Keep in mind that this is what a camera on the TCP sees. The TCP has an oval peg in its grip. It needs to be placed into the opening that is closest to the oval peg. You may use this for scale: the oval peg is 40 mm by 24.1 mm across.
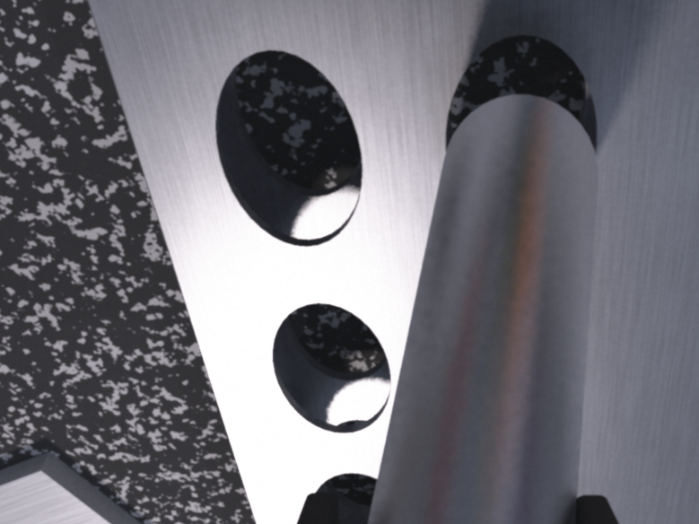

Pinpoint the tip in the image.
(518, 186)

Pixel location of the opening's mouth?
(520, 146)

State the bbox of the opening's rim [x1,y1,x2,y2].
[445, 35, 597, 239]

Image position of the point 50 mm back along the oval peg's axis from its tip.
(475, 496)

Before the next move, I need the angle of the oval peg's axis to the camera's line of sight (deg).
50°

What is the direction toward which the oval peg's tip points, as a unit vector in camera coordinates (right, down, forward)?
[0.21, -0.78, 0.60]

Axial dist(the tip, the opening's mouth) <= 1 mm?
No

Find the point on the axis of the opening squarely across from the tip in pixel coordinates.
(524, 180)

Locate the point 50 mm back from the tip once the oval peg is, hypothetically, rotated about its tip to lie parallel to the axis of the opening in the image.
(543, 452)

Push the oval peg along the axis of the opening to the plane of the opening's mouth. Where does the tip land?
(514, 151)

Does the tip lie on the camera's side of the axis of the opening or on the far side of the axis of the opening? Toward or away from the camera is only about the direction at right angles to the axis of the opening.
Far side

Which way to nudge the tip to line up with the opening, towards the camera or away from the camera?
Towards

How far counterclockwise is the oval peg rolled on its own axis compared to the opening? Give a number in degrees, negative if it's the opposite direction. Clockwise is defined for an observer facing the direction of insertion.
-4

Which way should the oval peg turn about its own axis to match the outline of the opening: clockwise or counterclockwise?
Counterclockwise

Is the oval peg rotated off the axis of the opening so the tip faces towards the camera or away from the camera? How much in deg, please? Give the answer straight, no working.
Towards, 13°

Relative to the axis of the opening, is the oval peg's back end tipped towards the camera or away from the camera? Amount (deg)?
Away, 13°

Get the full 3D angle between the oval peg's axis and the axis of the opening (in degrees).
16°
